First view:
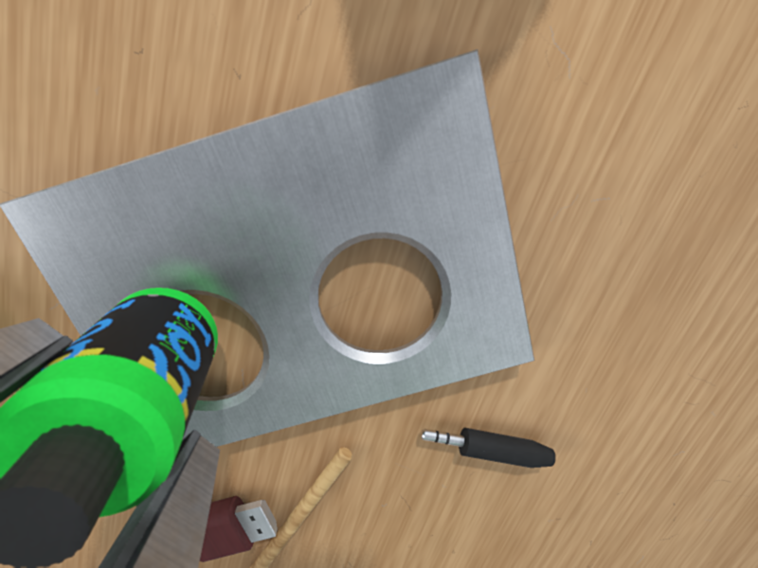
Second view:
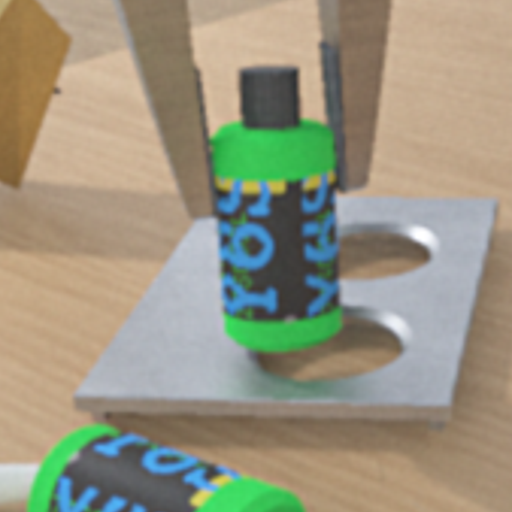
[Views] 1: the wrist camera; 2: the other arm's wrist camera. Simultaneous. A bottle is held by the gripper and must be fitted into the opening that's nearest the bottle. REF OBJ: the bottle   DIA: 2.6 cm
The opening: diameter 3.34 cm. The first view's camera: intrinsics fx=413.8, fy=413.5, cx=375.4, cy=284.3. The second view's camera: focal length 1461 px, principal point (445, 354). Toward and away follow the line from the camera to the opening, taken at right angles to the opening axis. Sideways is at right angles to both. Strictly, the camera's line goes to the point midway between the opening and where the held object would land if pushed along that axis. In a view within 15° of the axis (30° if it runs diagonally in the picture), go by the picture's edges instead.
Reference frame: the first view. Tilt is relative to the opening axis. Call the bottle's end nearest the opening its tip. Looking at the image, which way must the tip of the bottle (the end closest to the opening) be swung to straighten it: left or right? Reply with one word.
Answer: right

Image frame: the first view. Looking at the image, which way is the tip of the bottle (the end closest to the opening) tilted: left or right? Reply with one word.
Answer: left

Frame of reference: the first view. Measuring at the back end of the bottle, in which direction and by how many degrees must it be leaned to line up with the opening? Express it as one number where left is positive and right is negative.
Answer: +5°

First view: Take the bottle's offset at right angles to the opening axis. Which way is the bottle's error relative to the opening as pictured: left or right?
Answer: Left

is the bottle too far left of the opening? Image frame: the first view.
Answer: yes

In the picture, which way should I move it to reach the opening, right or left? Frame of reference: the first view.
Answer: right

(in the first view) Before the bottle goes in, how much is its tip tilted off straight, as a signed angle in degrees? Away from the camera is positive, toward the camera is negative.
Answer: +8°

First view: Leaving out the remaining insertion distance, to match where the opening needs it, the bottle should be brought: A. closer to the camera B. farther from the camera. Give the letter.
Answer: B

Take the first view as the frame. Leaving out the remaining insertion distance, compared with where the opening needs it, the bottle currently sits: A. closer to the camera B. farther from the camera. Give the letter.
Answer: A
